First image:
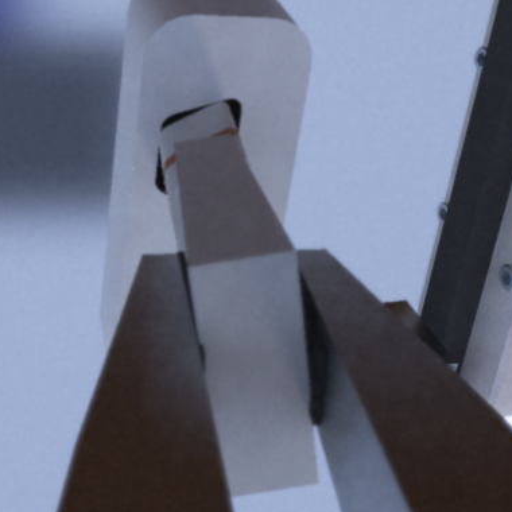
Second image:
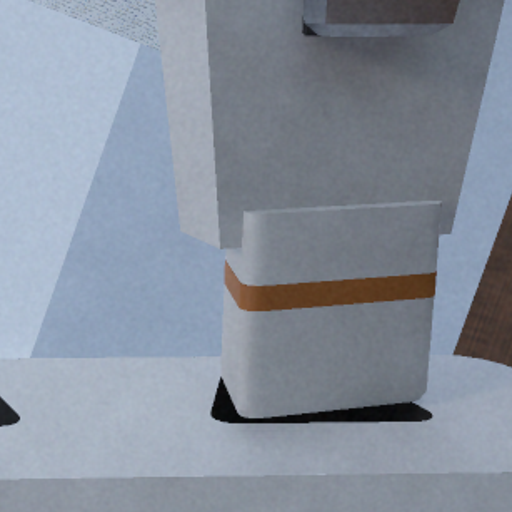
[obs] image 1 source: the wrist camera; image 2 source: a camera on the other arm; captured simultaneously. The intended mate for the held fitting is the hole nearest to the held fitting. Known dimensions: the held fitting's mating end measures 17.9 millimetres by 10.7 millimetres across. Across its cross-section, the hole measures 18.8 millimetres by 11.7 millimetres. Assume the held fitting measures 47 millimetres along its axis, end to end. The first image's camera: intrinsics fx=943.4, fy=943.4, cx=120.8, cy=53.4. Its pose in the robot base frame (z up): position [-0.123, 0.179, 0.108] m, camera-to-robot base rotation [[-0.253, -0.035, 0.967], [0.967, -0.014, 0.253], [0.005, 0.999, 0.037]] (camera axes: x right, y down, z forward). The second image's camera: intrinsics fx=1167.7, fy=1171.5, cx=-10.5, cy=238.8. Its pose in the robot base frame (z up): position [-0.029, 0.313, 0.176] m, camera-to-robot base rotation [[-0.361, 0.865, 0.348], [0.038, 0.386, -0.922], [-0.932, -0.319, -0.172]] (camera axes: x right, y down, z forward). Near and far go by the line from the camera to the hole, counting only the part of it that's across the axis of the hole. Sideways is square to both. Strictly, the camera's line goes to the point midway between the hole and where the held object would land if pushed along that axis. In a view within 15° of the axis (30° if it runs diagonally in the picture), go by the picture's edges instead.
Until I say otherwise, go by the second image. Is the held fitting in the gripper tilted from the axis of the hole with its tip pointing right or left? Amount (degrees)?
1° right
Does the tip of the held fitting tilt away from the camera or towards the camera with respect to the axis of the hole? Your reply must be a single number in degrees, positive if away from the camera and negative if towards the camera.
-3
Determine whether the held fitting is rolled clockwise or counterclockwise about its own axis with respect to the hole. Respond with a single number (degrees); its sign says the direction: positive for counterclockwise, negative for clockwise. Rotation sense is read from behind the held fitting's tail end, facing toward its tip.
+14
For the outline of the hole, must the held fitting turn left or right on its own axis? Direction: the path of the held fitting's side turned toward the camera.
Left
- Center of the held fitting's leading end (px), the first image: (198, 157)
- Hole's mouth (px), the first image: (196, 155)
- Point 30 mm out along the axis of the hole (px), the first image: (244, 276)
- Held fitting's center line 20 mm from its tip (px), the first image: (218, 233)
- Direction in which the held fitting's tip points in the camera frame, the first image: [-0.05, -0.38, 0.92]
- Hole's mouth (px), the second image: (306, 394)
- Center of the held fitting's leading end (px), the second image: (305, 390)
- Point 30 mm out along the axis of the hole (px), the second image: (335, 49)
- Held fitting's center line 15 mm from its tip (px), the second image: (315, 221)
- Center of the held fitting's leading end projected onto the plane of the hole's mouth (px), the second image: (305, 395)
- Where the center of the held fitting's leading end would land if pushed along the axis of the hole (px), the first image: (197, 156)
